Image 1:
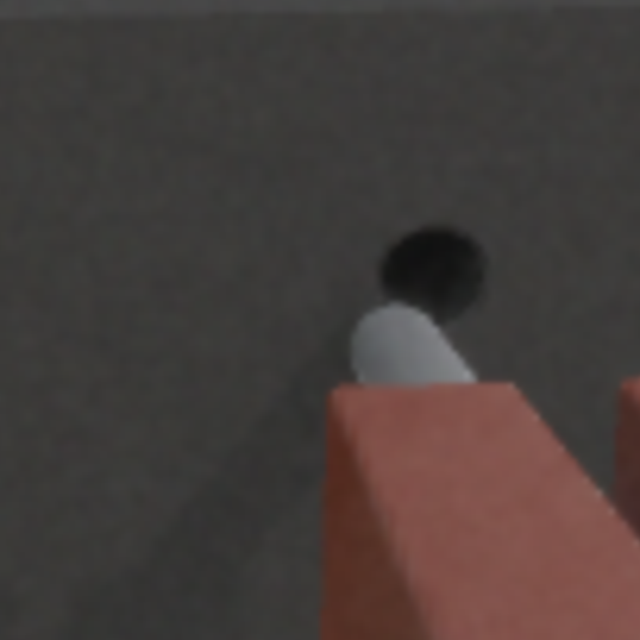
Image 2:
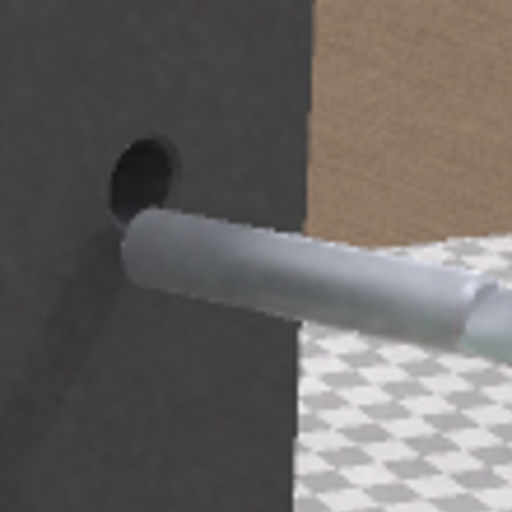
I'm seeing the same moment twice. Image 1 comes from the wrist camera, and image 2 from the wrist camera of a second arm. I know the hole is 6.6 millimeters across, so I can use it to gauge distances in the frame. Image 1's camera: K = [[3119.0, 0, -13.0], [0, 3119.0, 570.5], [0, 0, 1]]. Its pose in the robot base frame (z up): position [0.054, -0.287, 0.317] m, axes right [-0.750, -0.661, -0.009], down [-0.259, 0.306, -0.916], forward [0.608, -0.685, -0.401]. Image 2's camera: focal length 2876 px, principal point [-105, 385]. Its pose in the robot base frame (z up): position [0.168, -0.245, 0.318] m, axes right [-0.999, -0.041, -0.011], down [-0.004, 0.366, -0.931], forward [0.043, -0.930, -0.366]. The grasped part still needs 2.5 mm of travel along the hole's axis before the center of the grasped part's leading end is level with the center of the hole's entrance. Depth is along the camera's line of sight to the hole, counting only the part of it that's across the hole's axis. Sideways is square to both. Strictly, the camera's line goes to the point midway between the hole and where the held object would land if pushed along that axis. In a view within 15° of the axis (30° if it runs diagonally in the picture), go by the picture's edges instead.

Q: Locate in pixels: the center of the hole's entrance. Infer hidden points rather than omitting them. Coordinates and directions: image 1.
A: [431, 281]
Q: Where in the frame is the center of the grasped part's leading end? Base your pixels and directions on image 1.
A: [392, 346]
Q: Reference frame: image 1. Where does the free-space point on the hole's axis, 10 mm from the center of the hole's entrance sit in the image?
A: [460, 333]
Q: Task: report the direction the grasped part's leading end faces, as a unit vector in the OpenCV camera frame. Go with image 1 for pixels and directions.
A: [-0.06, -0.33, 0.94]
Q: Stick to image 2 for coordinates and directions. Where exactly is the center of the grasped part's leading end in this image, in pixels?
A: [142, 245]
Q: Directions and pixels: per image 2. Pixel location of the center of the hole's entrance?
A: [145, 185]
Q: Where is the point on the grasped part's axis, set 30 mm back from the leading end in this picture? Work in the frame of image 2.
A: [482, 316]
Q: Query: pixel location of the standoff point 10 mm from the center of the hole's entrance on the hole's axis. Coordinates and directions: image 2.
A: [247, 215]
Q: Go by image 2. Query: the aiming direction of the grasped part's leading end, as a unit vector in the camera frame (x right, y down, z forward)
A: [-0.68, -0.19, 0.71]
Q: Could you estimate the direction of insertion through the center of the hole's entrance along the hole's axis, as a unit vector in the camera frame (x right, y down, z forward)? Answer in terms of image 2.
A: [-0.66, -0.27, 0.70]
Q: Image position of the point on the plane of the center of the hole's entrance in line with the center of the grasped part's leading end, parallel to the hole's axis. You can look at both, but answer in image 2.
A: [118, 237]
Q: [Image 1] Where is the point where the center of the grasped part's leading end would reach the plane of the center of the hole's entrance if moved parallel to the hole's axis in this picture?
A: [386, 333]
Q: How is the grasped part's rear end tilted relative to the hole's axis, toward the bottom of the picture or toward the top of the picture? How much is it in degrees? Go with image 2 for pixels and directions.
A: up, 4.6°
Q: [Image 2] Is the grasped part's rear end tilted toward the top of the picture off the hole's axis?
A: yes
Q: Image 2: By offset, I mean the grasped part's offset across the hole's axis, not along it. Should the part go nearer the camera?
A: No
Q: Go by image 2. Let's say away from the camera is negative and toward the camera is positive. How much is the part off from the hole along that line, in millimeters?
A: +1 mm
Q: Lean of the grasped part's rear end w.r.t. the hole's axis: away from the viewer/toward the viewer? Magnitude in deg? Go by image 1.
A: toward, 3.3°
